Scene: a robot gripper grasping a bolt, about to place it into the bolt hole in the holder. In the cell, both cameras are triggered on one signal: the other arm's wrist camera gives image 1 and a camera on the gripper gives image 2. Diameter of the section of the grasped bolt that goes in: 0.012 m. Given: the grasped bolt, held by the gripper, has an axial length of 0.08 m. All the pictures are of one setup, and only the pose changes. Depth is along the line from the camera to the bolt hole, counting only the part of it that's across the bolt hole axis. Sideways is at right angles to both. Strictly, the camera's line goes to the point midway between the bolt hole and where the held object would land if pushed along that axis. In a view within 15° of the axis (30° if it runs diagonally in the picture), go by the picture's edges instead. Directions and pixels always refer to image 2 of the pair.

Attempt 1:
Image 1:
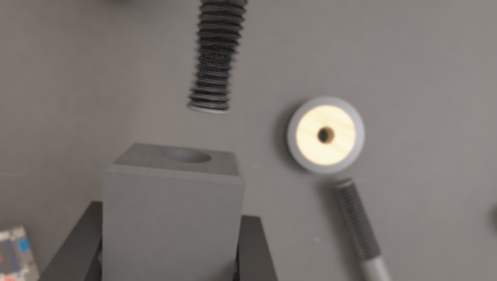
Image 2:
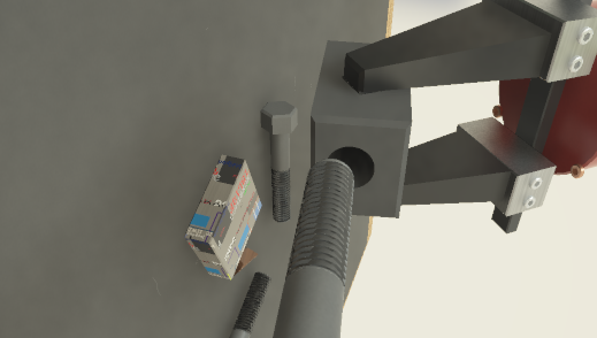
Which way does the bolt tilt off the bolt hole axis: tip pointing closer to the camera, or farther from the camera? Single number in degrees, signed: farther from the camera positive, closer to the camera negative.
3

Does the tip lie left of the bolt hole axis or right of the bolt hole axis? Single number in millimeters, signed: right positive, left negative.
-4.6

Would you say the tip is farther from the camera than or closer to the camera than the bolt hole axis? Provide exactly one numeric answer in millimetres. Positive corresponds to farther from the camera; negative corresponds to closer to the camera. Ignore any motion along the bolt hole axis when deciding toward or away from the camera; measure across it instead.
-4.0
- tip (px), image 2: [330, 178]
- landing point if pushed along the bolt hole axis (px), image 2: [334, 153]

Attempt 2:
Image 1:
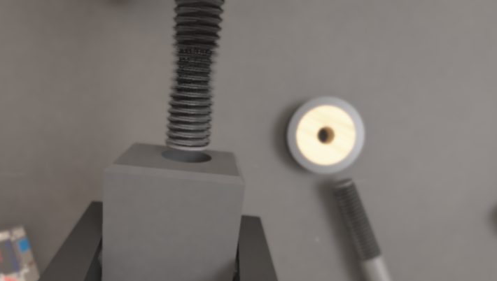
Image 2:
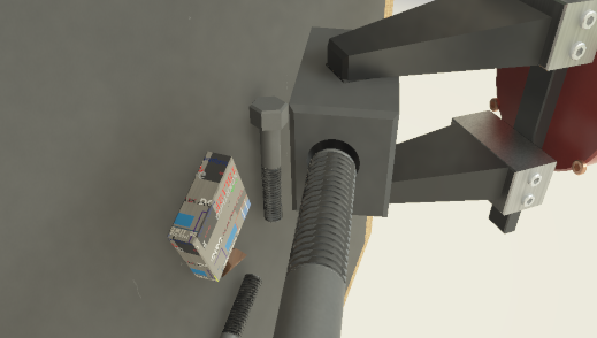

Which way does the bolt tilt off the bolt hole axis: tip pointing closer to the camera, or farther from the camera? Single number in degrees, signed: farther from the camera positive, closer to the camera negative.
0

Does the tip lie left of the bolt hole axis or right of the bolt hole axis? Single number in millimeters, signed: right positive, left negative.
0.0

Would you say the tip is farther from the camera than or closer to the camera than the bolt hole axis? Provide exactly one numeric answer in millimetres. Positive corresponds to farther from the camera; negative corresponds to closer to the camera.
0.0
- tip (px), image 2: [332, 168]
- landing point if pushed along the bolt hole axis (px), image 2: [333, 162]

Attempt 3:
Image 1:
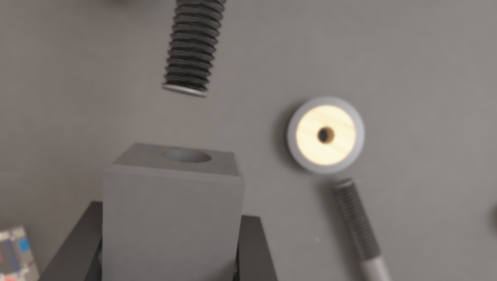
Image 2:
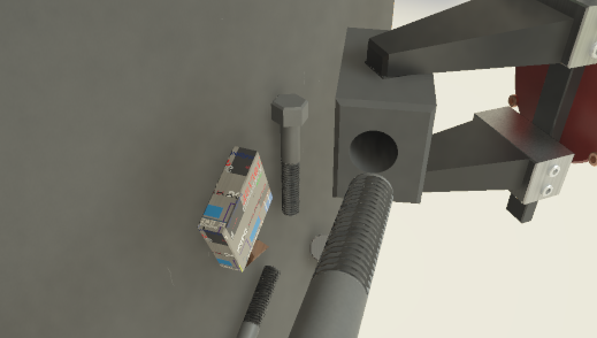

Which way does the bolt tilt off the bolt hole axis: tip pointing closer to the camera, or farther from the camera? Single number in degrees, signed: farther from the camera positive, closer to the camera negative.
6

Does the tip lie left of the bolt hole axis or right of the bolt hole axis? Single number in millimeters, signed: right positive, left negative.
-0.1

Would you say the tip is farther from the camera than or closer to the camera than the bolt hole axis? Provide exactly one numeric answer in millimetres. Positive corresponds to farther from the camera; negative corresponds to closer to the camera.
1.9
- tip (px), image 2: [370, 192]
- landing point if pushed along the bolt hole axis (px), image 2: [372, 158]

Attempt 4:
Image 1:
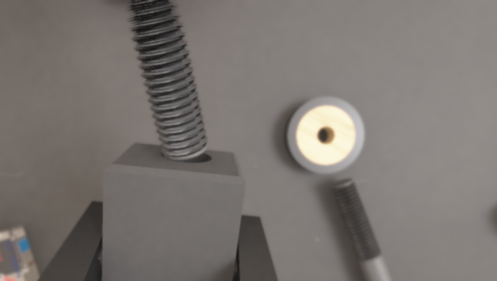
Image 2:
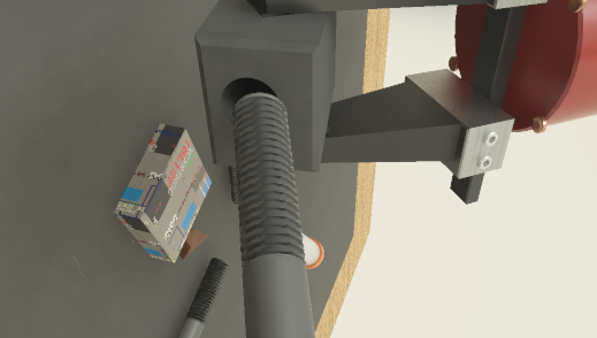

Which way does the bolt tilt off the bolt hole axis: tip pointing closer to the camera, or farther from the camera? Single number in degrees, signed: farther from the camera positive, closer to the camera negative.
-10

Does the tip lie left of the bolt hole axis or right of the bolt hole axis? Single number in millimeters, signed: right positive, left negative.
2.2
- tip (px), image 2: [259, 112]
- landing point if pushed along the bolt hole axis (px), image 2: [261, 107]

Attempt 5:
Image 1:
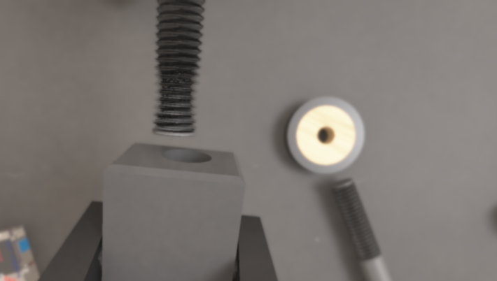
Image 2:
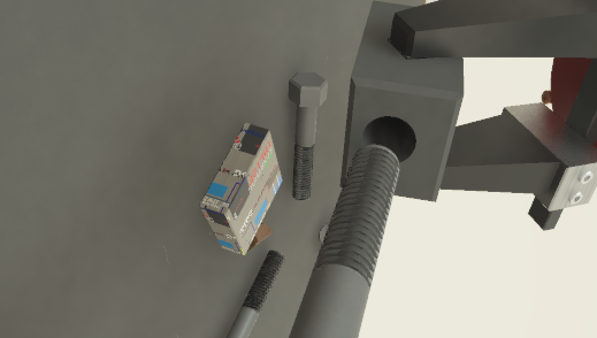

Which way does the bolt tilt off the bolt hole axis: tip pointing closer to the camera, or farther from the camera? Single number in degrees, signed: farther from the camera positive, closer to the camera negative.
-2

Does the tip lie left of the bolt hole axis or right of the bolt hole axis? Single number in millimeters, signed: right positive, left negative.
-2.1

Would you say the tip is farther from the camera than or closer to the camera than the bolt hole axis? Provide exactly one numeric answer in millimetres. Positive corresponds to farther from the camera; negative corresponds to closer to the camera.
3.8
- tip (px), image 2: [376, 164]
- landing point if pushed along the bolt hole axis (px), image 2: [378, 153]

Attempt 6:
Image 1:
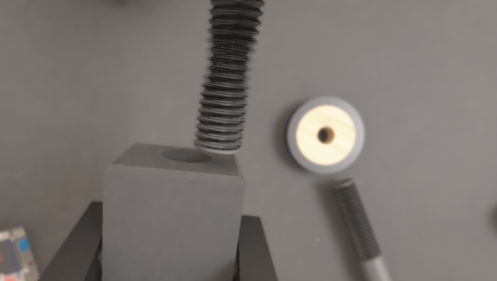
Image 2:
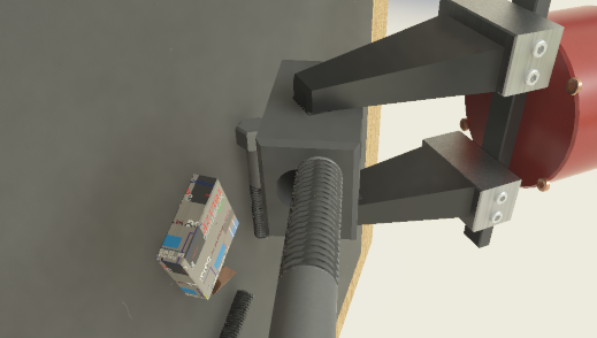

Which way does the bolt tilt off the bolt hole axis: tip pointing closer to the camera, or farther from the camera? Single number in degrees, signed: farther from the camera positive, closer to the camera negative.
2

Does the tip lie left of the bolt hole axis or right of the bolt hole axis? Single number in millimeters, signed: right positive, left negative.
3.9

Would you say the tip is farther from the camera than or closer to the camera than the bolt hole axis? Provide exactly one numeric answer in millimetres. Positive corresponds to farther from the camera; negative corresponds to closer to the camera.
-8.2
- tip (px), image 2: [319, 176]
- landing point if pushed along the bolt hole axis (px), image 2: [320, 167]
